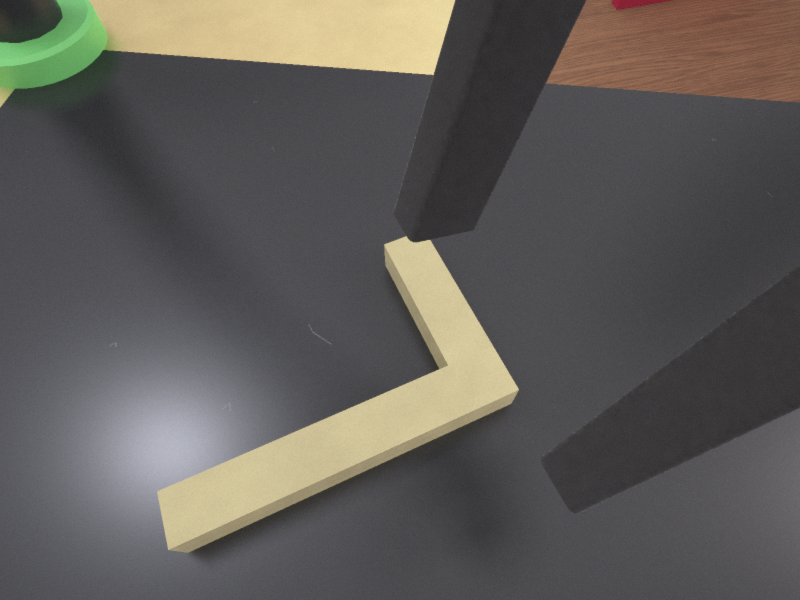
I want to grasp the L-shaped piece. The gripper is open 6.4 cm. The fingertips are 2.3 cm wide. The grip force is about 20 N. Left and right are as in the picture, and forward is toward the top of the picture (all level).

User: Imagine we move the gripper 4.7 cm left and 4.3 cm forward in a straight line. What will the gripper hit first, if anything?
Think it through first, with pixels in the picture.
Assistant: Path of the gripper's tip: (502, 326) to (333, 199)
Height above the table: 10.6 cm to 10.6 cm
Nothing is in the way.
Answer: Nothing
